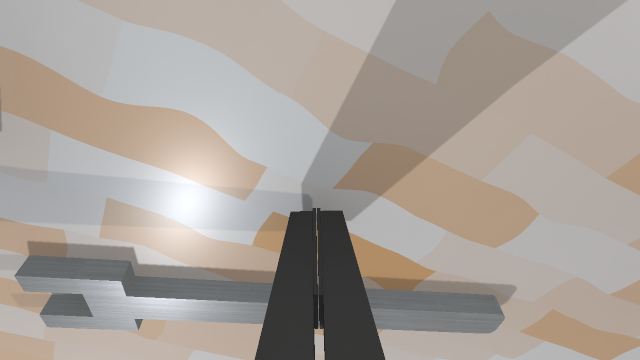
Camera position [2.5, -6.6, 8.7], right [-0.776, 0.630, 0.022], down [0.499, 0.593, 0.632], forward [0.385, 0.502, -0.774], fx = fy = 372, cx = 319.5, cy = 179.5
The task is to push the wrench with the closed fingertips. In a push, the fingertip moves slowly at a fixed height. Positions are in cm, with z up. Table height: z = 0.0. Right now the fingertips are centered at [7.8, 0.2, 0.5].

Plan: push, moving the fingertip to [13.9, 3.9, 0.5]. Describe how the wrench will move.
It slides, and turns clockwise by about 20° (seen from above).
